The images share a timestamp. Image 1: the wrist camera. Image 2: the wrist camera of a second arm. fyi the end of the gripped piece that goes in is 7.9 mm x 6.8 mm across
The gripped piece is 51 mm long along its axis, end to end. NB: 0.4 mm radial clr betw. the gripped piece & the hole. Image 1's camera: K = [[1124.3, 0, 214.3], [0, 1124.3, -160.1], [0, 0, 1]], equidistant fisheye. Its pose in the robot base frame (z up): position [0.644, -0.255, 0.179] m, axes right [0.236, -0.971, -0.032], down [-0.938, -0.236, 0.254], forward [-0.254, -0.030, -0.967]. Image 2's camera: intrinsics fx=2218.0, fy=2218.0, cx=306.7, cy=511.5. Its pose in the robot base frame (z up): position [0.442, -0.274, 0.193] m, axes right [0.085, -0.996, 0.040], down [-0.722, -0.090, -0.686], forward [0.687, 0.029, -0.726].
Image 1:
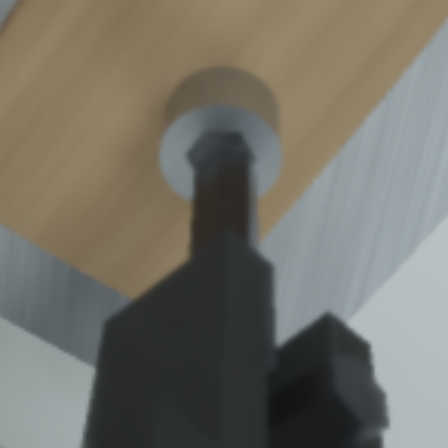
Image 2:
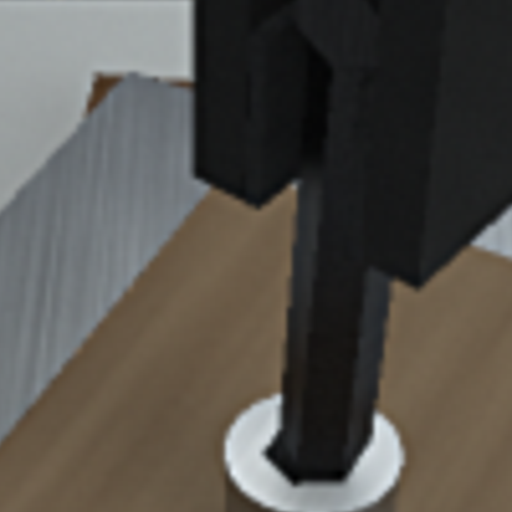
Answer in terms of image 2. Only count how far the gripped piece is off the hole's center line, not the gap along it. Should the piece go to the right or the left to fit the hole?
It should go to the left.
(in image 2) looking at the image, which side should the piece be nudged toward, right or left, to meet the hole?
left
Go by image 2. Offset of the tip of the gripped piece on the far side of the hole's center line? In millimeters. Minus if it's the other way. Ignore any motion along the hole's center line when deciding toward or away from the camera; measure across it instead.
-0.3
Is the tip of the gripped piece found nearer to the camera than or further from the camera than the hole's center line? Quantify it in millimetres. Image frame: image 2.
Nearer, 0.3 mm
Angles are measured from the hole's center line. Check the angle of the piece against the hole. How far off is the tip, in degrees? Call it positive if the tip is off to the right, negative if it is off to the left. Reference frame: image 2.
-2°
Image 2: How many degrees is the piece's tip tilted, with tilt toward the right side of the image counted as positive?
-2°
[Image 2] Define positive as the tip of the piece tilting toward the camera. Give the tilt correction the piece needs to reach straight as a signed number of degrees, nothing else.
5
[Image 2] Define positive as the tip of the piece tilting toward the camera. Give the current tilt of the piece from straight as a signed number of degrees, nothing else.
-5
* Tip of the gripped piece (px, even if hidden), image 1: (226, 169)
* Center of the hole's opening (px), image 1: (220, 158)
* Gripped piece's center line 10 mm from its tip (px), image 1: (225, 221)
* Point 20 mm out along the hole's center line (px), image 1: (215, 252)
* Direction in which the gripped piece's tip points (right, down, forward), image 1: [0.02, -0.34, 0.94]
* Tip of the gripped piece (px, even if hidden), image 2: (324, 440)
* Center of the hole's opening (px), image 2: (313, 452)
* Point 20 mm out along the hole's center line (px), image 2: (324, 270)
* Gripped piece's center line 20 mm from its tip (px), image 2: (342, 271)
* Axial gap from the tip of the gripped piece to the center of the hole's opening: 1.8 mm
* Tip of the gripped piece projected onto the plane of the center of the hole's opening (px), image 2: (323, 455)
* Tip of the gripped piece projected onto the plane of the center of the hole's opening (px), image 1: (226, 161)
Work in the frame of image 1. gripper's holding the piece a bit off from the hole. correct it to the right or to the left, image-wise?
to the left
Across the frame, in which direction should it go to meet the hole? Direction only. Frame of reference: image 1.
left
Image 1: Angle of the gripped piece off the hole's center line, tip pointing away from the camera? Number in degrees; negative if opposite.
-5
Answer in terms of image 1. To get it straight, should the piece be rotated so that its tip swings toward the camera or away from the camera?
Away from the camera
